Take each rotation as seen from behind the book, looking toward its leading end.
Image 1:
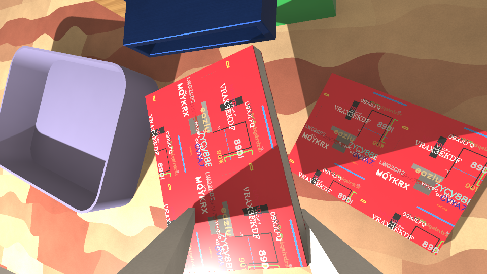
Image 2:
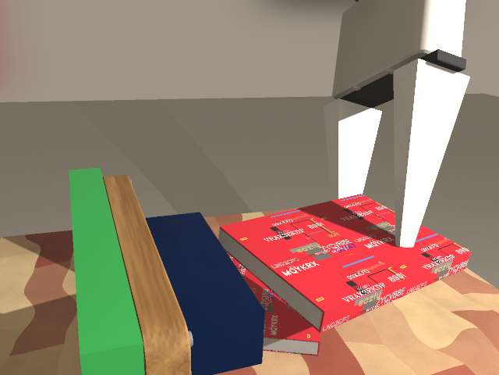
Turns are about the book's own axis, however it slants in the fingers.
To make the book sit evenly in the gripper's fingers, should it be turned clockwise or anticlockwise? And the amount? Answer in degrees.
Clockwise, 30 degrees

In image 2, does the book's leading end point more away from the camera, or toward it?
Toward

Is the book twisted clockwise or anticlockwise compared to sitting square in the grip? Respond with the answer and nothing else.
Anticlockwise
